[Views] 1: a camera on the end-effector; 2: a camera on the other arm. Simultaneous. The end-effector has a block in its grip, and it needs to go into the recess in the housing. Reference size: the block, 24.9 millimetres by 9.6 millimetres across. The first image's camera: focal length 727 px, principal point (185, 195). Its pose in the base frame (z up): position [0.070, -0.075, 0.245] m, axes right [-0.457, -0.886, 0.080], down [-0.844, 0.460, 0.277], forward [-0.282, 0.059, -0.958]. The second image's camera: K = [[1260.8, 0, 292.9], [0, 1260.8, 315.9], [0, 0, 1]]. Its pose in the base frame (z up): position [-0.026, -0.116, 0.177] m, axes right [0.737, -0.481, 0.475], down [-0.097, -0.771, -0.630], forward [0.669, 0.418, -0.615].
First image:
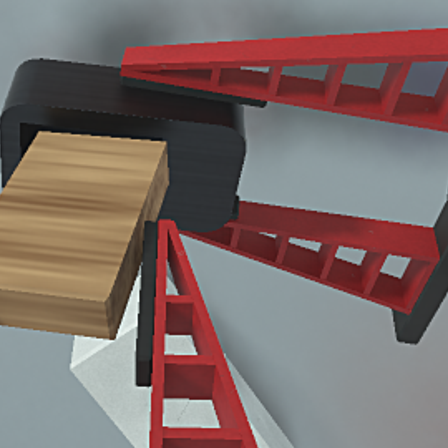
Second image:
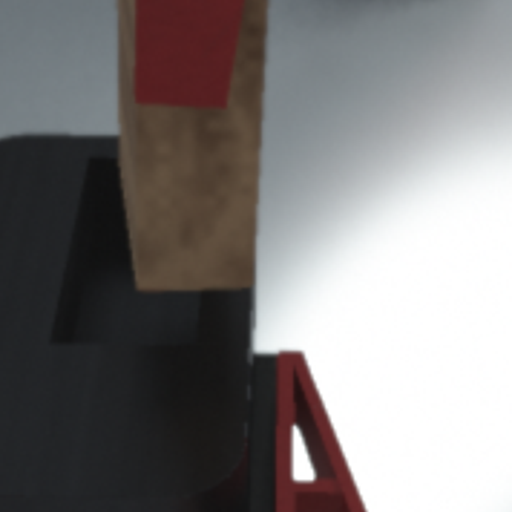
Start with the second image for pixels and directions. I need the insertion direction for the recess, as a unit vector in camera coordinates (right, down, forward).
[-0.02, 0.74, 0.67]
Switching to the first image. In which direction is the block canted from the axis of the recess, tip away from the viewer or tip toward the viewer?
away
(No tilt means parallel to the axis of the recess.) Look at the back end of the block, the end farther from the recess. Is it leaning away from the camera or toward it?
Toward it
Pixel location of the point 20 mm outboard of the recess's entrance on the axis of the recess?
(78, 225)
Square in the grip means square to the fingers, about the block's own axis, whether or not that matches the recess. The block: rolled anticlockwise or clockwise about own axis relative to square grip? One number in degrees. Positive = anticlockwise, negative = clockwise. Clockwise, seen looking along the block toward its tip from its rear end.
5
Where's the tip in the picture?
(105, 155)
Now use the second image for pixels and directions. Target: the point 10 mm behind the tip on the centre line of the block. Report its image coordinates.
(182, 120)
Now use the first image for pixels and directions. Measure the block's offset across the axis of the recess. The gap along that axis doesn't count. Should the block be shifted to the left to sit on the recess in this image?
Yes
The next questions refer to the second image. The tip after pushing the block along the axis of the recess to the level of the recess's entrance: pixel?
(182, 266)
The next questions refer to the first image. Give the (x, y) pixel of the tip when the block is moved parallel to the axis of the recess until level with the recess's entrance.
(107, 139)
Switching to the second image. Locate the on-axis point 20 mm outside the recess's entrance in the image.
(122, 58)
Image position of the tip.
(180, 223)
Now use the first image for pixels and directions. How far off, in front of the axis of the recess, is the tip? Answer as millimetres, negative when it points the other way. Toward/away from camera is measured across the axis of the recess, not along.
4.8
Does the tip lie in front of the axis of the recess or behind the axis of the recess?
in front
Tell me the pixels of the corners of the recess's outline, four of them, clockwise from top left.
(19, 122), (162, 138), (155, 185), (21, 171)
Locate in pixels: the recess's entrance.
(90, 154)
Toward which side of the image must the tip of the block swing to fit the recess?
Left
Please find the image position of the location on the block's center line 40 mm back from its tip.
(33, 308)
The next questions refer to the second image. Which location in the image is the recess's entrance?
(137, 243)
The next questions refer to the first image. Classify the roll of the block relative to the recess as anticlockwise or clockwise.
anticlockwise
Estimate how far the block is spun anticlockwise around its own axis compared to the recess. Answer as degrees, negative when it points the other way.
10
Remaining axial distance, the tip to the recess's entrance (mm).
5.0 mm
